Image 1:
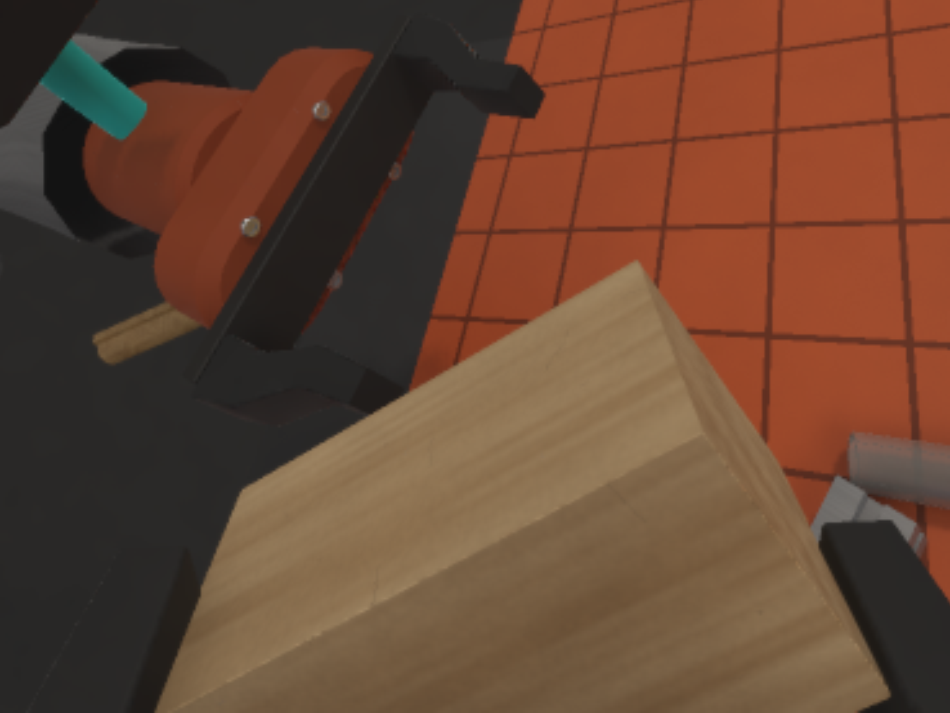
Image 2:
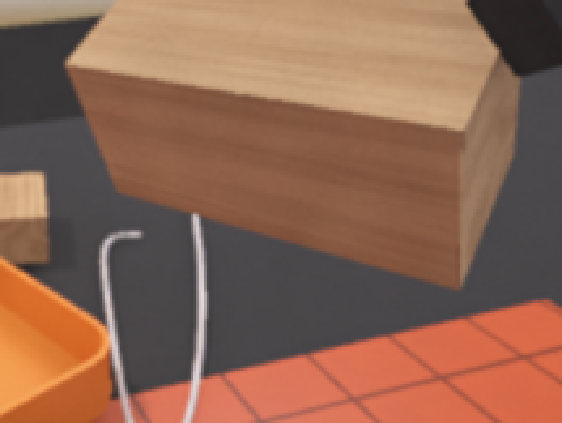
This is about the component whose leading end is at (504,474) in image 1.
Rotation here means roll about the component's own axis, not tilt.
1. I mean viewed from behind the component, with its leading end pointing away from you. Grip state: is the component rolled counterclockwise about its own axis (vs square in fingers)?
yes

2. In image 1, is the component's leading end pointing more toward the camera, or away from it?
away
